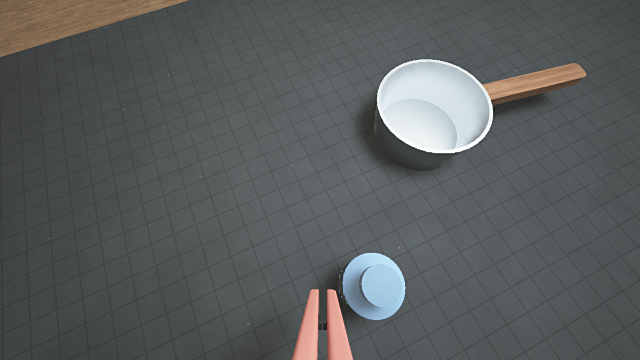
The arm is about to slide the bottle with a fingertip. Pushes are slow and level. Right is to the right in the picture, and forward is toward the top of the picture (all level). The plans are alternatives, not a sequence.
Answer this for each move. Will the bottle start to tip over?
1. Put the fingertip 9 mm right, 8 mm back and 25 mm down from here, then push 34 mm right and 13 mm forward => Yes
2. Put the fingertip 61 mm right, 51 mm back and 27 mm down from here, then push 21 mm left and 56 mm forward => Yes
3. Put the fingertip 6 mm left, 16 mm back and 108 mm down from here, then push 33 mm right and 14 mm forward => No
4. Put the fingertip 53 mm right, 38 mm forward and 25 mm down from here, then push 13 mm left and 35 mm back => Yes
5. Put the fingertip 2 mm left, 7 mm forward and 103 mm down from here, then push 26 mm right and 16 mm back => No
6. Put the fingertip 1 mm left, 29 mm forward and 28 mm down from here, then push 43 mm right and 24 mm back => Yes
